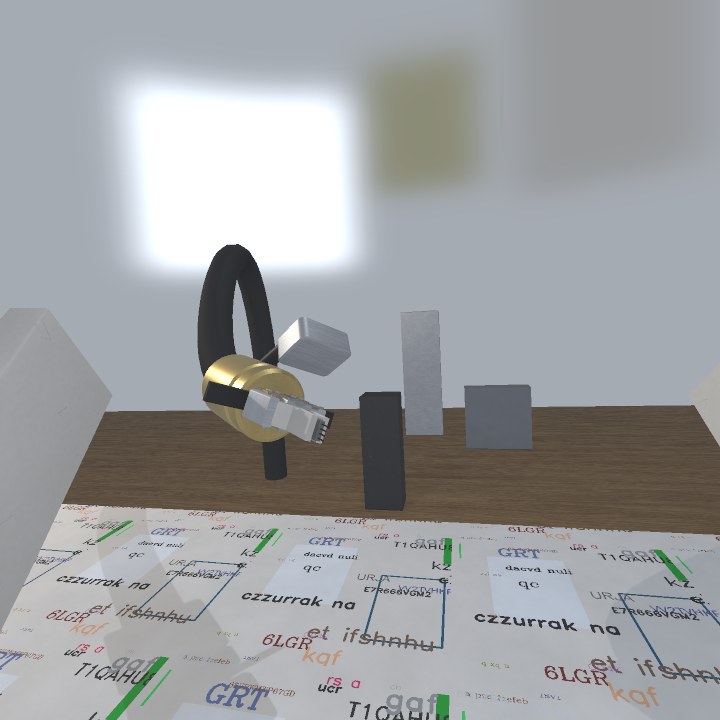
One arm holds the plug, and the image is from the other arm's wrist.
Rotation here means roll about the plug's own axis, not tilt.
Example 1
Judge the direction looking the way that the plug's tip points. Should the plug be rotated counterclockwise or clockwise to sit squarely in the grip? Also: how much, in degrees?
2.4° counterclockwise
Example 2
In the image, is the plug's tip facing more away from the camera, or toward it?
Toward
